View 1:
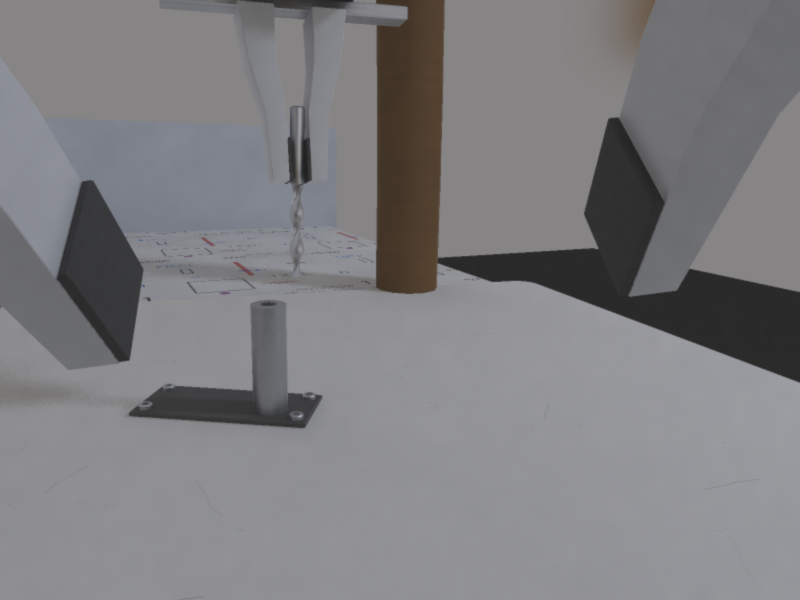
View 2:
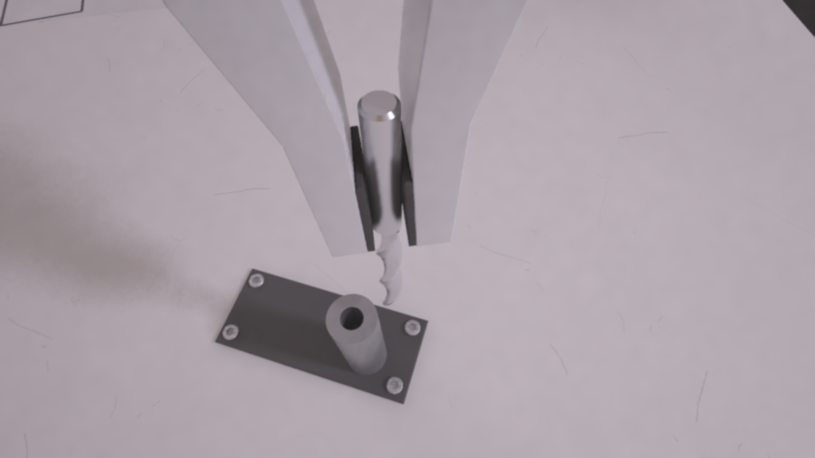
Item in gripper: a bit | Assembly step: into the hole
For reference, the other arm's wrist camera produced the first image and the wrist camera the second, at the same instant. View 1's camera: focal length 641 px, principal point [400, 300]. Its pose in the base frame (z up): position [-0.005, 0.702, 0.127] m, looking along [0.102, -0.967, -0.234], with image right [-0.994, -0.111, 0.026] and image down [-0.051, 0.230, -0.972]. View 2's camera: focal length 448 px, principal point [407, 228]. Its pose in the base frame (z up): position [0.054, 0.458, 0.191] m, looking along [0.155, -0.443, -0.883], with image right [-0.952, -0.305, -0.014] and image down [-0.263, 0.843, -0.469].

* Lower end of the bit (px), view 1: [296, 276]
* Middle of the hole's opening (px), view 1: [268, 304]
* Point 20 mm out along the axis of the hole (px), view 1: [267, 261]
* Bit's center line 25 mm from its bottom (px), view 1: [296, 222]
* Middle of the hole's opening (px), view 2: [351, 318]
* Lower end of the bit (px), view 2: [391, 298]
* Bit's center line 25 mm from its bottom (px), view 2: [389, 259]
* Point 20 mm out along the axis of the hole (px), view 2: [342, 297]
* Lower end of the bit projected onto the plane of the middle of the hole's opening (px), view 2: [393, 311]
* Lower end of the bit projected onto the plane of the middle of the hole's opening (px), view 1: [297, 302]
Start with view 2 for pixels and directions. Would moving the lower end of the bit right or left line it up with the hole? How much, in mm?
13.2 mm left
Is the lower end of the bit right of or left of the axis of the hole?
Right
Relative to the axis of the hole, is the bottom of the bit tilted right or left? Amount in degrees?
2° left
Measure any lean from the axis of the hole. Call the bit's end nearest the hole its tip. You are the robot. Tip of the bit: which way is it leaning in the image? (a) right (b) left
b
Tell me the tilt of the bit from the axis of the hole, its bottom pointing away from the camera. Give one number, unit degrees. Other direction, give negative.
-2
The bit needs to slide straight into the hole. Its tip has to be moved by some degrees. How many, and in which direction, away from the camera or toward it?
2 degrees, away from the camera.
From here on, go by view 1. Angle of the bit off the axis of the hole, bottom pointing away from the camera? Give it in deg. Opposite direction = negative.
-3
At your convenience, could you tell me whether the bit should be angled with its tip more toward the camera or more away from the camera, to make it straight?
Away
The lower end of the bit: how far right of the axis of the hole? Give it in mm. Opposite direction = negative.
+13.1
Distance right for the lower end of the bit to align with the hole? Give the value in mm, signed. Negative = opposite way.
-13.1
